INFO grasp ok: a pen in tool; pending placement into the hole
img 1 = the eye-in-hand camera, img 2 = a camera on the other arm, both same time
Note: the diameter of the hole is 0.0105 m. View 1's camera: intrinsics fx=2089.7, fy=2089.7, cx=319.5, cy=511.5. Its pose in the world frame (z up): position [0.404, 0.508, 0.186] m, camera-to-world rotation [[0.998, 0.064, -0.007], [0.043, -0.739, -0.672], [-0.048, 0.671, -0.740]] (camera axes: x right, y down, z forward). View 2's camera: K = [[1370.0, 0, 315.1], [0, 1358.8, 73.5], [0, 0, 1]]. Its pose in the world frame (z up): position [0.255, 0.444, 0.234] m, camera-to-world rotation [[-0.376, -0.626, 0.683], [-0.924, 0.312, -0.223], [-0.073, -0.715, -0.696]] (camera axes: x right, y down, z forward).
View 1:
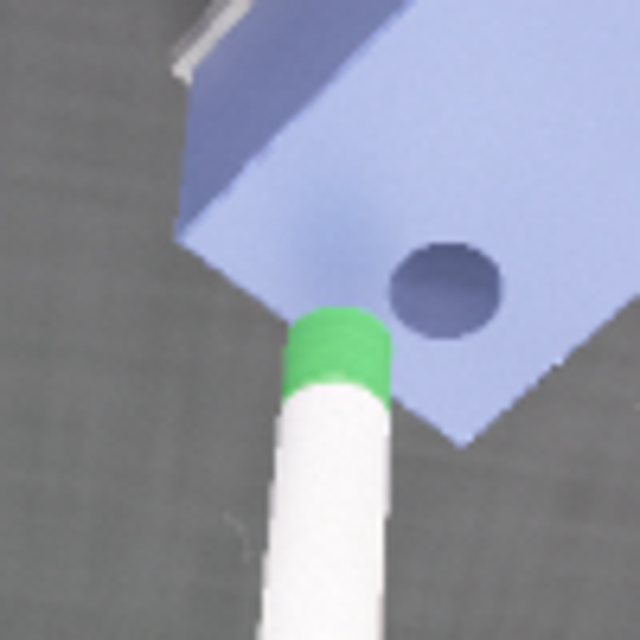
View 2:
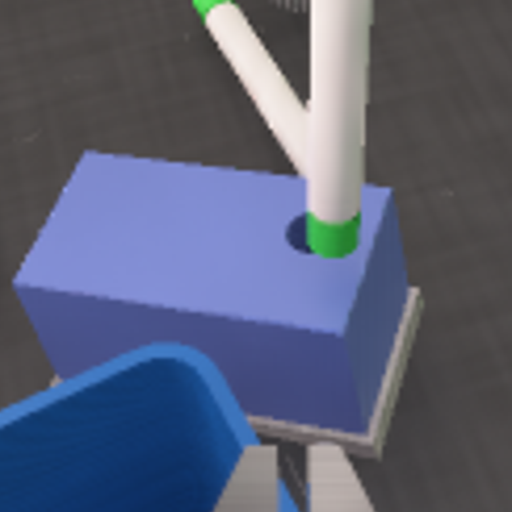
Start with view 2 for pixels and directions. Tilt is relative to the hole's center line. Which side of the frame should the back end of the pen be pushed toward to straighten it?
Left
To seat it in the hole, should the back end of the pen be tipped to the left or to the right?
left
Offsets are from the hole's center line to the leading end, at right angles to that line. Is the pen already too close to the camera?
Yes
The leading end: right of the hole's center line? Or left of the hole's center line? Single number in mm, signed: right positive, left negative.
3
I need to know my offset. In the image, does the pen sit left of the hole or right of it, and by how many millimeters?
Right of it, 3 mm
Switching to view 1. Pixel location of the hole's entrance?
[445, 291]
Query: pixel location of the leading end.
[339, 337]
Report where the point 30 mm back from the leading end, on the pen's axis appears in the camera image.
[322, 597]
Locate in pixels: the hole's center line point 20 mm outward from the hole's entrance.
[457, 423]
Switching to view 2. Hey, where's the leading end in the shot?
[333, 242]
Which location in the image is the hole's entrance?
[313, 231]
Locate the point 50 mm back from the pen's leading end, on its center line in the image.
[340, 34]
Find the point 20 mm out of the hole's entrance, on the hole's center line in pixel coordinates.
[296, 160]
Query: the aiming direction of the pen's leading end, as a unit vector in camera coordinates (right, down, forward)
[-0.01, 0.74, 0.67]
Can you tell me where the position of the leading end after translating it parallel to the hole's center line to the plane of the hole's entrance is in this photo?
[338, 264]
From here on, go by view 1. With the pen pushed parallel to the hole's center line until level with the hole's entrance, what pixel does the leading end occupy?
[339, 298]
